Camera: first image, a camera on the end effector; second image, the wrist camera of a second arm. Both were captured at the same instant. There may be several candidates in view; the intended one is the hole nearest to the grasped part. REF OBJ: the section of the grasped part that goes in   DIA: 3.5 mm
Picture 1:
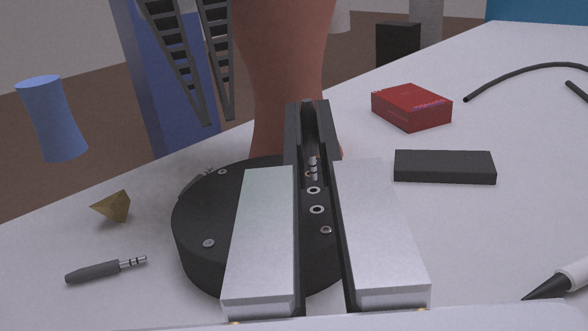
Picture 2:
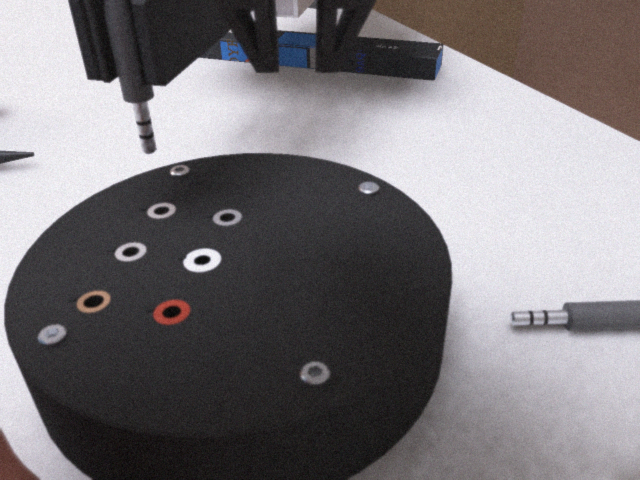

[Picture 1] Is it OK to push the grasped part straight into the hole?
Yes. It's lined up and straight, so push it straight in.
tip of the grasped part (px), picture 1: [314, 179]
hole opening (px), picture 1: [316, 209]
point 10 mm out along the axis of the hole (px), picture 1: [315, 192]
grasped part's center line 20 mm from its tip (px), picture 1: [310, 141]
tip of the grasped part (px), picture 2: [149, 151]
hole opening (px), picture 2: [161, 210]
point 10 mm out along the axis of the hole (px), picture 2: [154, 176]
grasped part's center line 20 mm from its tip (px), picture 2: [133, 71]
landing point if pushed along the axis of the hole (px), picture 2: [161, 210]
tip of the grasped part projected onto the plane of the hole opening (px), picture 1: [316, 209]
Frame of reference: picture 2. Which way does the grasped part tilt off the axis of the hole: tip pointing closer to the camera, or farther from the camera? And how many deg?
0°
